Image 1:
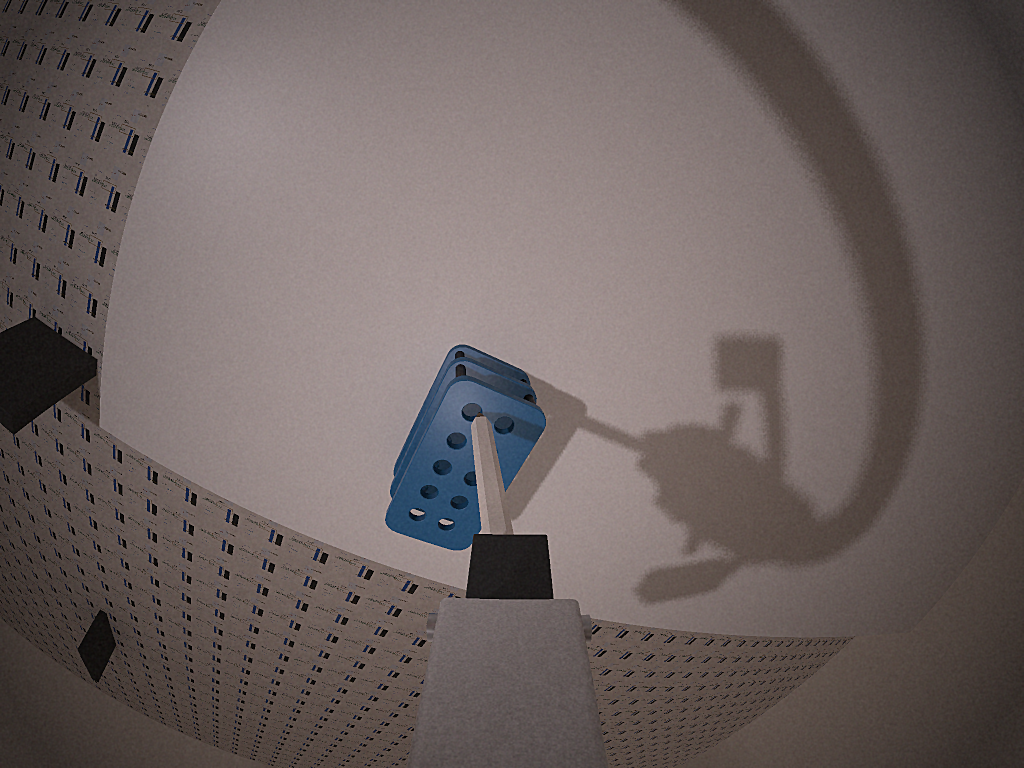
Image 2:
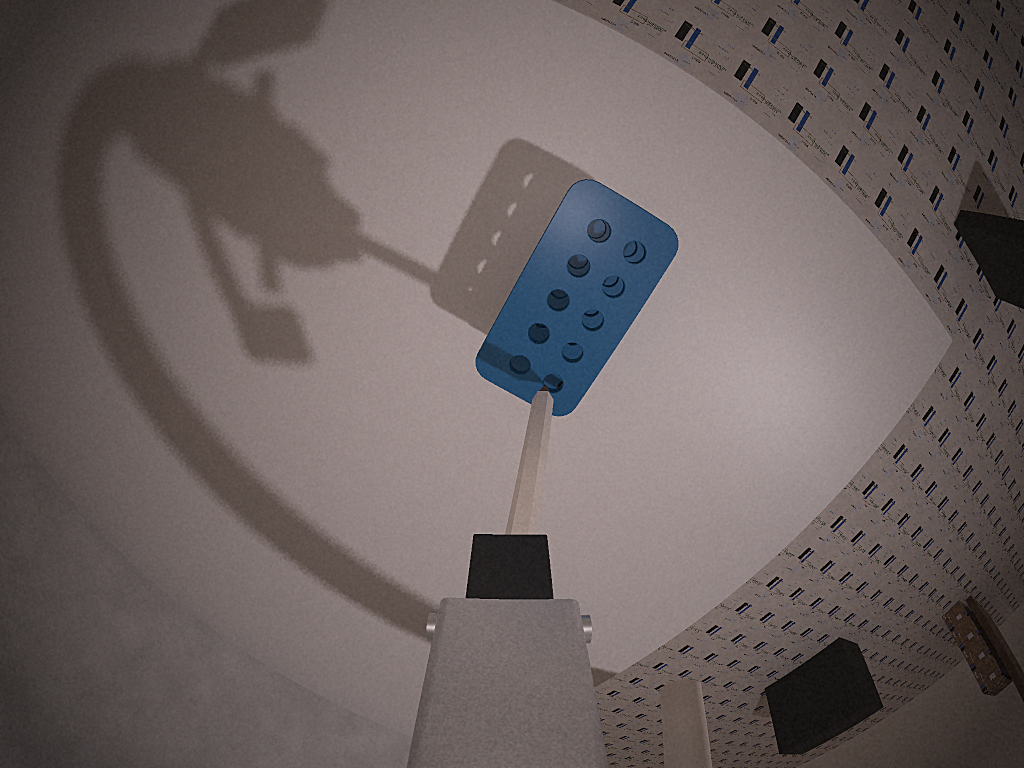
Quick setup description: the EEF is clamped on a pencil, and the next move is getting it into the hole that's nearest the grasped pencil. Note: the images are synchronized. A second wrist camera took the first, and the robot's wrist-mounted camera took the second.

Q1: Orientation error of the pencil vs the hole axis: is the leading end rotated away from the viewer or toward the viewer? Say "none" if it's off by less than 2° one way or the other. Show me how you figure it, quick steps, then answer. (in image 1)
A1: Leading end at (479, 412)
50 mm back along its center line: (488, 473)
If it were straight, that would be at (488, 480)
The difference has a component of 7.1 px toward the viewer
At about 2.42 px/mm, that's 7.1 / 2.42 = 2.9 mm
Its rear end leans asin(2.9 / 50) = 3° that way, so its leading end points away from the viewer
Final answer: Away
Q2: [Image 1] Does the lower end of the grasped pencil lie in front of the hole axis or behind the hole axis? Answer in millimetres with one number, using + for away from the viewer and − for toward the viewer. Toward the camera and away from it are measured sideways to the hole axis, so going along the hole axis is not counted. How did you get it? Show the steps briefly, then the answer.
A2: Image 1: leading end at (479, 412), hole at (472, 412)
Image 2: leading end at (545, 385), hole at (552, 383)
Let g be the gap along the axis, d the offset away from image 1's camera, and s the offset to the right in image 1
s ≈ 3.2 mm
In image 1 it looks 0.4 mm out along the axis: 0.46 g + 0.89 d - 0.02 s = 0.4
In image 2 it looks 1.2 mm out along the axis: 0.39 g - 0.91 d + 0.14 s = 1.2
Solving: g = 1.4 mm, d = -0.2 mm
Final answer: -0.2
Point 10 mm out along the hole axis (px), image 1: (473, 423)
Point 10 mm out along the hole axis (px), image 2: (551, 393)
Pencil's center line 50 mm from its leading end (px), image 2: (534, 455)
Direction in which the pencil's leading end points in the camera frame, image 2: [0.14, -0.44, 0.89]
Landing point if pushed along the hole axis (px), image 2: (545, 384)
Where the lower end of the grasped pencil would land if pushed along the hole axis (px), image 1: (479, 411)
